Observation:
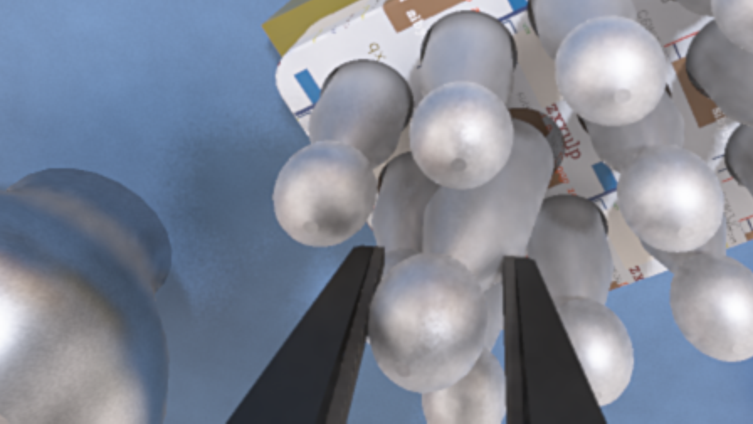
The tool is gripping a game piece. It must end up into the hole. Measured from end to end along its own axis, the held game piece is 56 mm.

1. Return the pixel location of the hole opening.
(519, 148)

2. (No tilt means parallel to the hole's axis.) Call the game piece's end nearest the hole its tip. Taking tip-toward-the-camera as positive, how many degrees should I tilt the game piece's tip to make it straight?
6 degrees

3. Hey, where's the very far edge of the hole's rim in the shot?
(522, 187)

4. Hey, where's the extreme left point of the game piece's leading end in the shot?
(475, 153)

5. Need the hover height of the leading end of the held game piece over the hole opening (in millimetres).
4.0

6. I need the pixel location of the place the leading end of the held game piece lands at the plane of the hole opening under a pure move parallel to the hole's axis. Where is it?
(511, 146)

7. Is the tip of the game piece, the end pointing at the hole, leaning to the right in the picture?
Yes

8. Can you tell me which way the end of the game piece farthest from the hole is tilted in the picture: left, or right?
Left

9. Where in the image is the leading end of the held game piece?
(512, 156)

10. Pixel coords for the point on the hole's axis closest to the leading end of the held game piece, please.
(520, 158)
